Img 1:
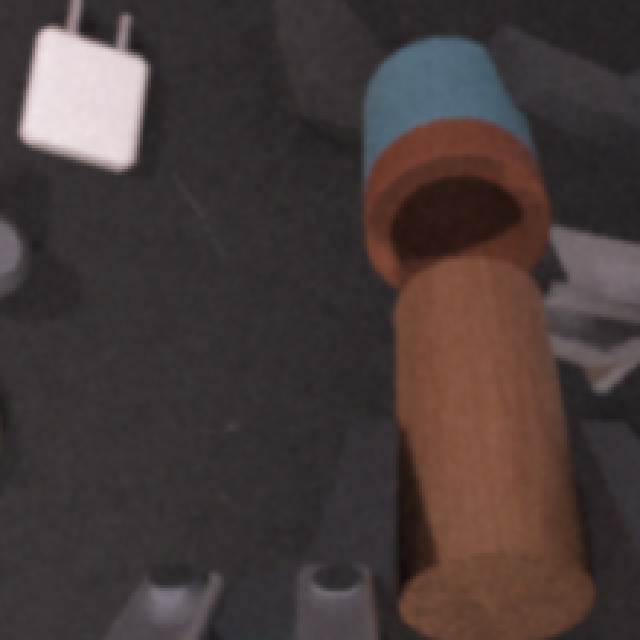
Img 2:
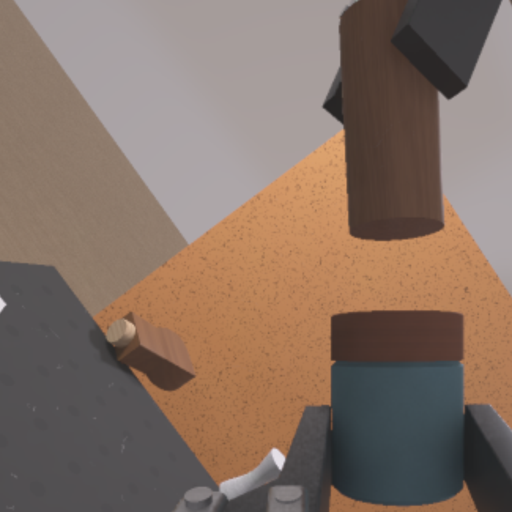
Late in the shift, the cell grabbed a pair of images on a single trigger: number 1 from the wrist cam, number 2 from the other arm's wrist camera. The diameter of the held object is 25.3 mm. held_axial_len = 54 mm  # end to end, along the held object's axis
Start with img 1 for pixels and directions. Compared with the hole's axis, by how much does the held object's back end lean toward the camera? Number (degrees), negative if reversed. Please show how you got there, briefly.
If it were straight, the held object would be seen about 42° from end-on
It's seen about 44° from end-on
Its back end leans 44 - 42 = 2° away from the camera, so its tip points toward the camera
Answer: -2

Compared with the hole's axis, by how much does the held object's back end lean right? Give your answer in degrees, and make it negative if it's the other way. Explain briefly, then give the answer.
Tip at (468, 314)
50 mm back along its center line: (494, 577)
If it were straight, that would be at (503, 569)
The difference has a component of 9.8 px left
At about 7.65 px/mm, that's 9.8 / 7.65 = 1.3 mm
Its back end leans asin(1.3 / 50) = 1° that way, so its tip points right
Answer: -1

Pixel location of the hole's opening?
(457, 233)

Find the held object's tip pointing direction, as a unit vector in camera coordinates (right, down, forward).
[-0.01, -0.74, 0.68]

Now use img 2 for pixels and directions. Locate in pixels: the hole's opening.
(396, 315)

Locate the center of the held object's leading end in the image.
(396, 230)

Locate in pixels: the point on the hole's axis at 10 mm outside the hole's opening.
(396, 277)

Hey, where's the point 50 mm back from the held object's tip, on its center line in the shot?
(387, 39)

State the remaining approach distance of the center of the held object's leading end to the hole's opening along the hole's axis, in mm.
22.7 mm

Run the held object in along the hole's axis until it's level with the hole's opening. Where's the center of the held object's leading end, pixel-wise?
(396, 315)

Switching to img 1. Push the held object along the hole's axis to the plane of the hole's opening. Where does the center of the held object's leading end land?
(458, 233)
